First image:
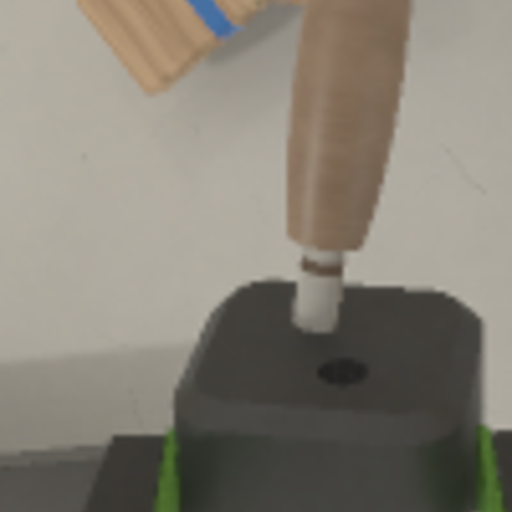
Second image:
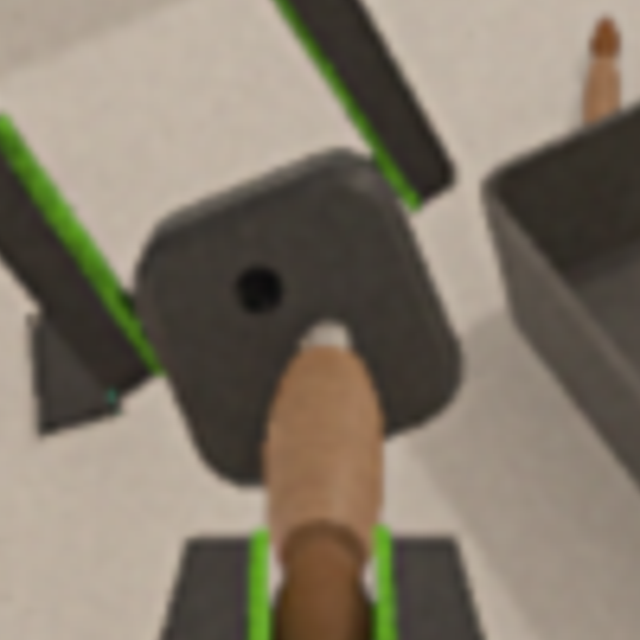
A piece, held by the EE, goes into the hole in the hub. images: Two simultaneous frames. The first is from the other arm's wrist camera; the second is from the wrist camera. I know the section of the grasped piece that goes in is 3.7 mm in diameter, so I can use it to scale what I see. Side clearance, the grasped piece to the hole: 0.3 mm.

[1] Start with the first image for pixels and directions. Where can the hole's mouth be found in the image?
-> (343, 371)
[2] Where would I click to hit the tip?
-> (314, 325)
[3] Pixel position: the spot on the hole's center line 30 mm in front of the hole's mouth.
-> (333, 40)
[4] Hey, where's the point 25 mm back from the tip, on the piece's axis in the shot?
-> (353, 43)
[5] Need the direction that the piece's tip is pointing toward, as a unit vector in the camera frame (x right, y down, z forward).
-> [-0.13, 0.97, 0.21]
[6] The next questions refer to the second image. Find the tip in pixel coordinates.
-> (327, 342)
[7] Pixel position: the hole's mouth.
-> (258, 290)
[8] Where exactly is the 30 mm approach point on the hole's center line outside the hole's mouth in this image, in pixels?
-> (255, 349)
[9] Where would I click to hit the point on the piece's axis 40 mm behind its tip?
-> (322, 576)
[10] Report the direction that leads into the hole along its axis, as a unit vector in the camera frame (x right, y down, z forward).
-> [-0.02, -0.08, 1.00]
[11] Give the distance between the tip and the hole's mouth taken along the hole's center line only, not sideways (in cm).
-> 0.1 cm
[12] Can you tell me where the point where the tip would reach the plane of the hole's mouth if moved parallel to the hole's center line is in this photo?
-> (327, 341)
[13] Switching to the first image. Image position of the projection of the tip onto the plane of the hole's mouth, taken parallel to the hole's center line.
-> (314, 330)
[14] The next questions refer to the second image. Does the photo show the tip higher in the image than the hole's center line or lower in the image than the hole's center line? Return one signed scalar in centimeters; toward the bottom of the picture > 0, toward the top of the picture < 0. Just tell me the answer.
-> 0.4
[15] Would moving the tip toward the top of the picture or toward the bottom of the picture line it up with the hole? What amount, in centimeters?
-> Up, 0.4 cm
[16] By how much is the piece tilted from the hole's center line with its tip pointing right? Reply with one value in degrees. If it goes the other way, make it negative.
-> 1
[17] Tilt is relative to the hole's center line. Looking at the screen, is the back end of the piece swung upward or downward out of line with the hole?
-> downward
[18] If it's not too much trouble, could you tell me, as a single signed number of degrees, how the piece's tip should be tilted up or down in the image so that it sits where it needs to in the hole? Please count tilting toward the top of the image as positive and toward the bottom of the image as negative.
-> -15°
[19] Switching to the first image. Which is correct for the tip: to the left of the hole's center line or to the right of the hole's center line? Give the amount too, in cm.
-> Left, 0.2 cm
